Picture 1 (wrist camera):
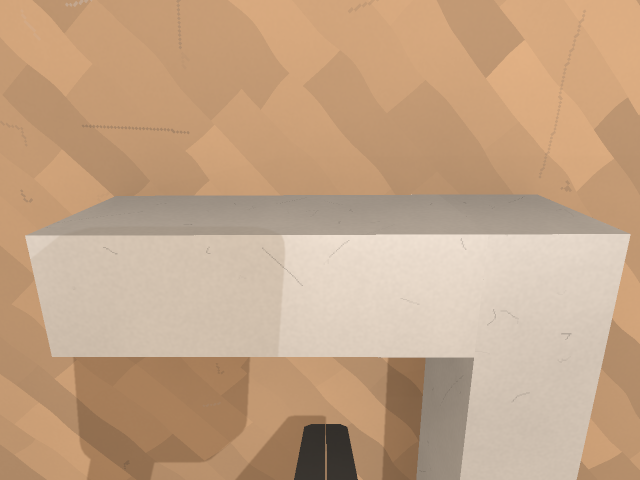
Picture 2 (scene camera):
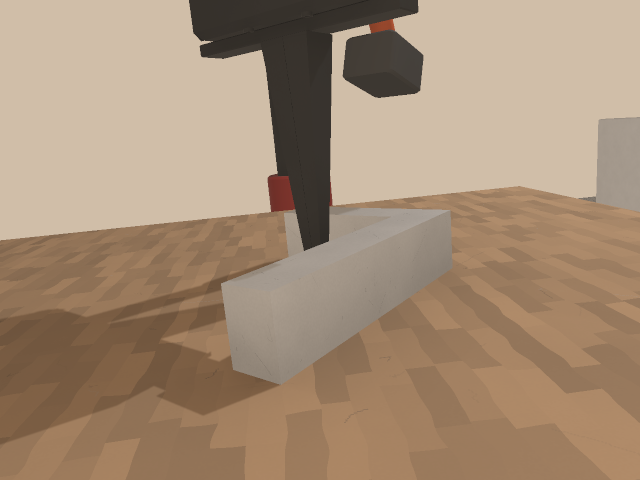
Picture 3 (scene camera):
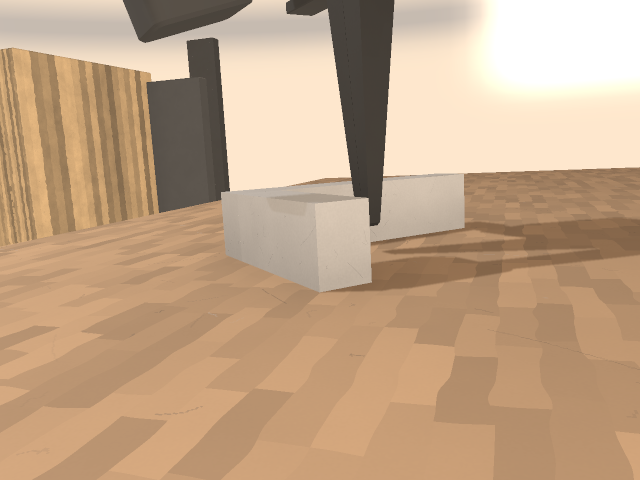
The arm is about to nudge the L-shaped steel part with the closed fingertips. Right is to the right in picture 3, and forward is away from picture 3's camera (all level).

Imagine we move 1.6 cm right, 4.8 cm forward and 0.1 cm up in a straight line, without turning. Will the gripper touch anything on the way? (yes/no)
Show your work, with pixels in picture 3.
Path of the gripper's tip: [368, 225] to [390, 210]
Height above the table: 1.3 cm to 1.4 cm
After 3.0 cm, a finger hits the L-shaped steel part at [380, 181].
Answer: yes
